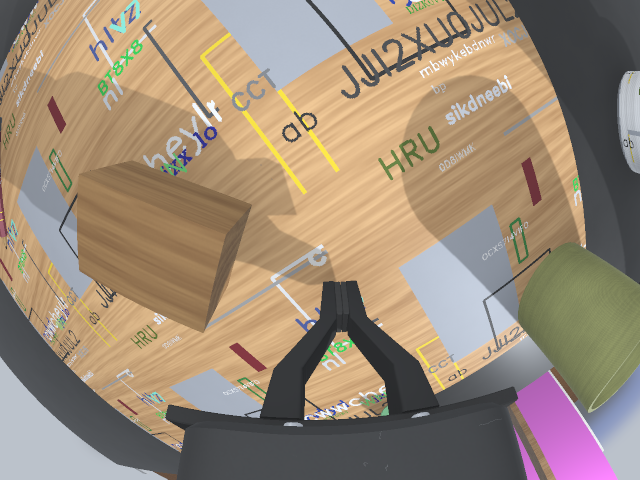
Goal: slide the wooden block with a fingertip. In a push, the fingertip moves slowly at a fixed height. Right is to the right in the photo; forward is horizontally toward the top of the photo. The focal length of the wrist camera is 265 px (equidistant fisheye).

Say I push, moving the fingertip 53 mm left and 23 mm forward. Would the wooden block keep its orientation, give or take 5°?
Yes
